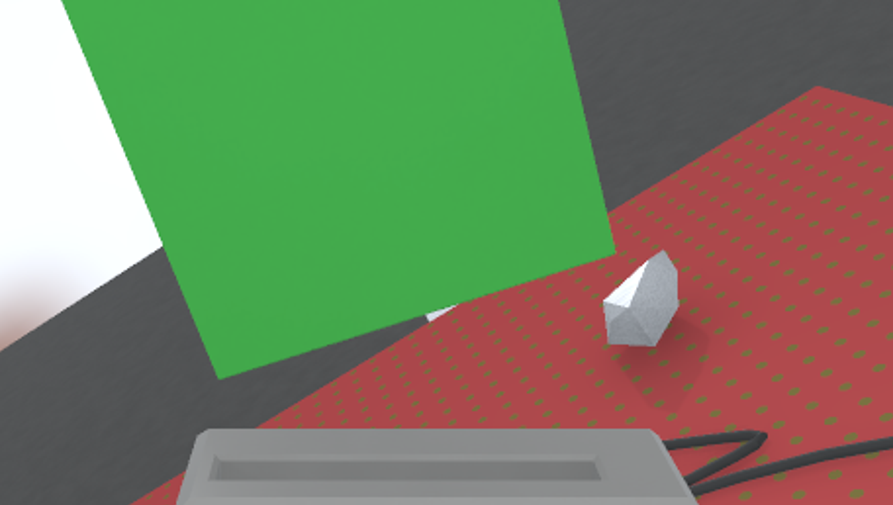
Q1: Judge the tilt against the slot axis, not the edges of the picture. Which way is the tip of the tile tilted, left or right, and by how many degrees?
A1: Right, 18 degrees
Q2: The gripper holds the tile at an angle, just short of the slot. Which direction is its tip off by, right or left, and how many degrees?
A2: Right, 18 degrees
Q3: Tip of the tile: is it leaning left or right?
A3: Right.
